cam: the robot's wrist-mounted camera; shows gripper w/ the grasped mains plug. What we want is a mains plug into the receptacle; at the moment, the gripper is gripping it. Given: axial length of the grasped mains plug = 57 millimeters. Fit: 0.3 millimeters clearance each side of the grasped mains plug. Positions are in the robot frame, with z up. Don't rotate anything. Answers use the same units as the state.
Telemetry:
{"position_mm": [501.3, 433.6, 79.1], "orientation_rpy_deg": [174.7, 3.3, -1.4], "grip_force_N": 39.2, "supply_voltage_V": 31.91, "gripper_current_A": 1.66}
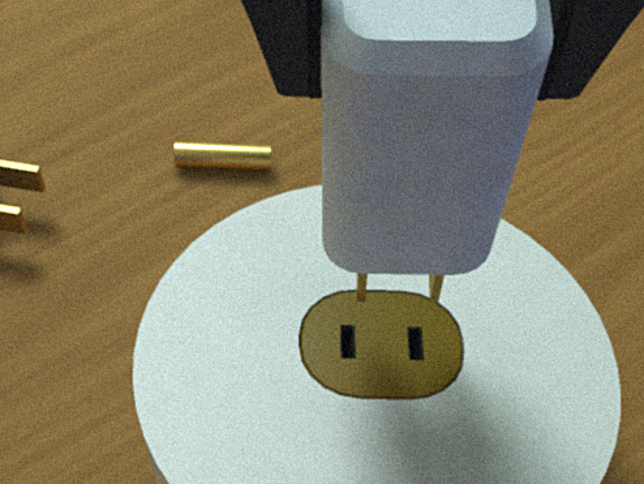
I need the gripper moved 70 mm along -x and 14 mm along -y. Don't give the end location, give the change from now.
[-70.0, -14.0, 0.0]
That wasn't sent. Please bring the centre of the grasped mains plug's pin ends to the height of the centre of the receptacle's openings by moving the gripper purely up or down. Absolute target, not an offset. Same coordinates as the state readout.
[501.3, 433.6, 67.3]
